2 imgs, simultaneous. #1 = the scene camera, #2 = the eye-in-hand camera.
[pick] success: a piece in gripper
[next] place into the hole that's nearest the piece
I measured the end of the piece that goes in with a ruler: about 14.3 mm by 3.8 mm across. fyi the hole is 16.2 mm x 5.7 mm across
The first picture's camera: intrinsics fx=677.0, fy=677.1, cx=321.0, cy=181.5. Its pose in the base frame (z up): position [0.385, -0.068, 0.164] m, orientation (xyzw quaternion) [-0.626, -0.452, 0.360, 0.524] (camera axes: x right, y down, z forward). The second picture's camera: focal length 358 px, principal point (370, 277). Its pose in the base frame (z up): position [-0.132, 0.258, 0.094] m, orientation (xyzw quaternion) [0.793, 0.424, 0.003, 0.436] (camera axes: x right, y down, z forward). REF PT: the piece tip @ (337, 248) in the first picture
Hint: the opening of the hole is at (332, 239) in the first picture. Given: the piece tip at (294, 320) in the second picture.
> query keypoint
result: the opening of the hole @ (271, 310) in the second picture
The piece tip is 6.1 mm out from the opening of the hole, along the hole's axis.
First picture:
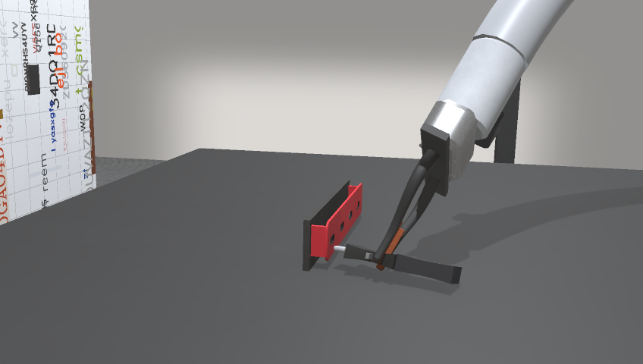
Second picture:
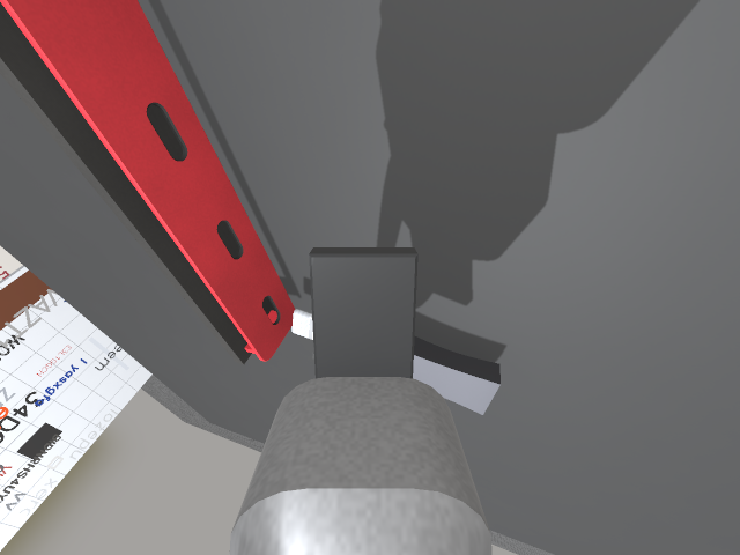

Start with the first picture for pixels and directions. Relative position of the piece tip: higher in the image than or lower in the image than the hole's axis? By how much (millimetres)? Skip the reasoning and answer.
Lower, 6 mm
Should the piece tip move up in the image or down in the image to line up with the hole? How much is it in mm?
Up, 6 mm
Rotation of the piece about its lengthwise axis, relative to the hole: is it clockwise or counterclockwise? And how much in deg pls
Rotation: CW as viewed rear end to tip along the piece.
Clockwise, 17°
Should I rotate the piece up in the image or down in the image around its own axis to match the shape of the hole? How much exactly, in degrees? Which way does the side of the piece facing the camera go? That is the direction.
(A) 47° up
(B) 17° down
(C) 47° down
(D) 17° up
B
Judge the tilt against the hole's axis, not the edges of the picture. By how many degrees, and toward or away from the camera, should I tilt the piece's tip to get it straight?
16 degrees, toward the camera.
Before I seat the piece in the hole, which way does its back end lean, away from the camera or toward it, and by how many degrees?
Toward the camera, by 16 degrees.
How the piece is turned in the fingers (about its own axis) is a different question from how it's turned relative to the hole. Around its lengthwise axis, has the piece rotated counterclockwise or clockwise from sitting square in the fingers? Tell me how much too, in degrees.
Counterclockwise, 13°
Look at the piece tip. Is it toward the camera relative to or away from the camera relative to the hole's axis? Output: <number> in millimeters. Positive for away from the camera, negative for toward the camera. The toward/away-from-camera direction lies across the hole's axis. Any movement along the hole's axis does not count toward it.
-8
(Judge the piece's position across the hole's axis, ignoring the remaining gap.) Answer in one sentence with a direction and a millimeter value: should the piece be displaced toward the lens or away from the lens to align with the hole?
It should be displaced 8 mm away from the lens.
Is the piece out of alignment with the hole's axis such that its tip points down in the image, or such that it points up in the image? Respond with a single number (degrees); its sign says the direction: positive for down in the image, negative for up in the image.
-7
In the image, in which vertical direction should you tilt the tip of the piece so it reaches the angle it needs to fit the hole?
Down
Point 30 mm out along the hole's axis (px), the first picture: (370, 242)
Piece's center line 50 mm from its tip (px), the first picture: (398, 262)
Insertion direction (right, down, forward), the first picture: [-0.98, -0.06, 0.21]
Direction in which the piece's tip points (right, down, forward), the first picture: [-0.87, -0.16, 0.47]
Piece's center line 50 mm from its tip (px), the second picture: (395, 355)
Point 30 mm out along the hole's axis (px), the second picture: (329, 322)
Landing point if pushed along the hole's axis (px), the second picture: (283, 318)
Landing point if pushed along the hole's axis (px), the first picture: (329, 247)
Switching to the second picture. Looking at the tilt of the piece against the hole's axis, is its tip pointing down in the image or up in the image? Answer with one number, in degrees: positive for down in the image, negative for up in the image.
-7
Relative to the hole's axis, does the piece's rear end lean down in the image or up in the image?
Down
